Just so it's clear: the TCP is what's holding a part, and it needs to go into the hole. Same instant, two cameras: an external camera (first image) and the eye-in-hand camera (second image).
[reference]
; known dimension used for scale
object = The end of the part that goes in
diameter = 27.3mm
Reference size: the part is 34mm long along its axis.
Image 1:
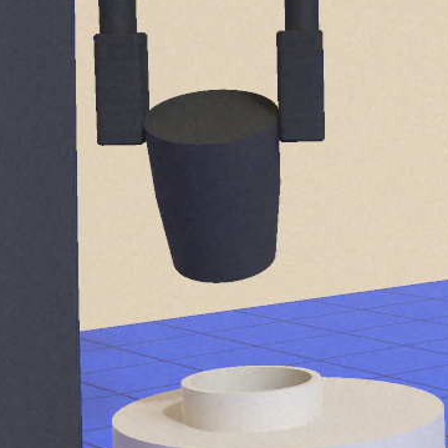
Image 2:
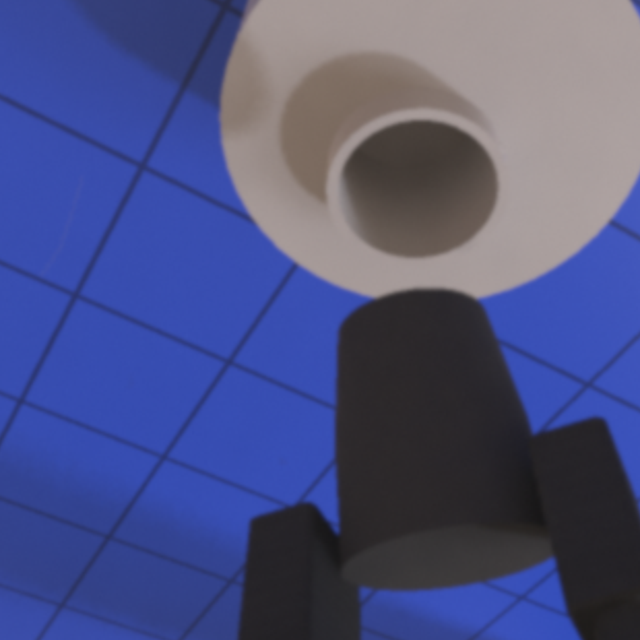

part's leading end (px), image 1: [224, 257]
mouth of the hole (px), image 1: [251, 379]
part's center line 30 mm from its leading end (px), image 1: [212, 134]
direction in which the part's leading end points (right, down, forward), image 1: [0.04, 0.90, 0.44]
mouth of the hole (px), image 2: [417, 192]
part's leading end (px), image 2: [412, 328]
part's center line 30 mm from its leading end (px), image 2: [446, 526]
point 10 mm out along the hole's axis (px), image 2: [421, 223]
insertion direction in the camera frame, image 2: [0.02, -0.57, 0.82]
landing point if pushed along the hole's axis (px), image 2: [404, 226]
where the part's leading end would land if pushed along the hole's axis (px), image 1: [229, 384]
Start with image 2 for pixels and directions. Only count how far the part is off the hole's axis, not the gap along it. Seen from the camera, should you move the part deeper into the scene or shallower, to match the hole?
Shallower
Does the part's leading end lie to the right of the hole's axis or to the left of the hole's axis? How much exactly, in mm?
left, 2.8 mm
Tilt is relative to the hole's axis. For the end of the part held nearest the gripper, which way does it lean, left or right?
right
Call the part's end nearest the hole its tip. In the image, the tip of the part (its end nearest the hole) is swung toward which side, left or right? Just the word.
left
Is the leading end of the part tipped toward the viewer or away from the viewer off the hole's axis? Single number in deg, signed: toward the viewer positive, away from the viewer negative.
21
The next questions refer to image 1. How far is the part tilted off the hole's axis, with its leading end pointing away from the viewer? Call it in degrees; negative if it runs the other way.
21
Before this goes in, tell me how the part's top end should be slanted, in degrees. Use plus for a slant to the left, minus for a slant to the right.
-3°
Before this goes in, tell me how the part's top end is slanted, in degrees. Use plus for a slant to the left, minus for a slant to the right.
+3°
